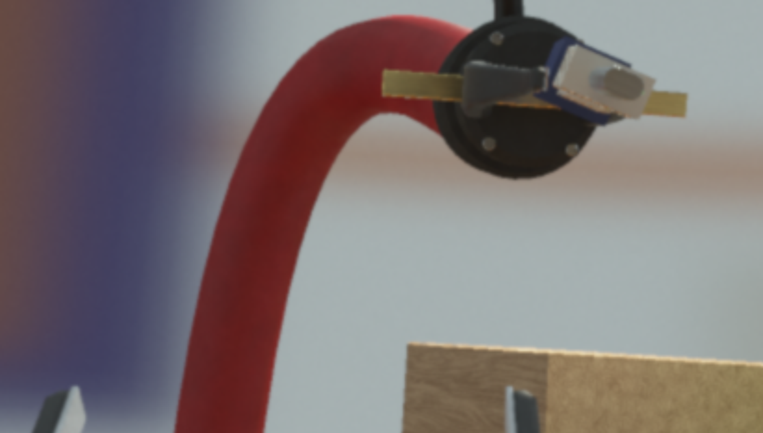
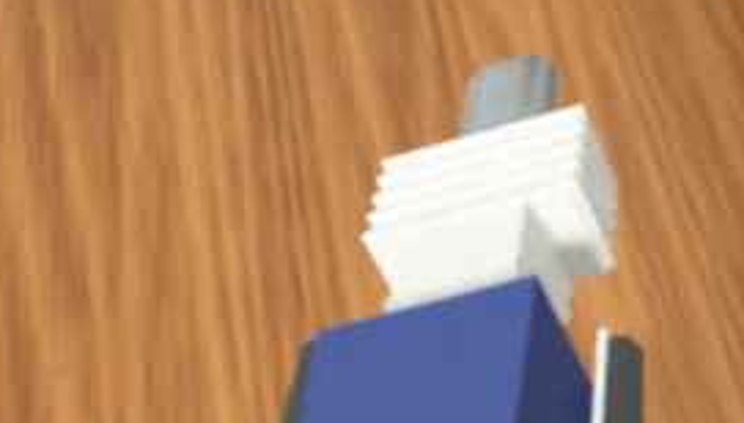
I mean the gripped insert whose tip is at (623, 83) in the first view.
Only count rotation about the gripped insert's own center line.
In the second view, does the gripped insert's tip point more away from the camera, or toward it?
away
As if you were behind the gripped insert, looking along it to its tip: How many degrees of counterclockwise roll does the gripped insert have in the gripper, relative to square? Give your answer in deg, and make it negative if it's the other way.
19
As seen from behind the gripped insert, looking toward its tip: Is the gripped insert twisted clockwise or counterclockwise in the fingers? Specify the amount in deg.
19° counterclockwise
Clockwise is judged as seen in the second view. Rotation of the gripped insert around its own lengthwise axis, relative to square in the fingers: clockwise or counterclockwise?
counterclockwise
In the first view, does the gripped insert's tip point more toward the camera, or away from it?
toward
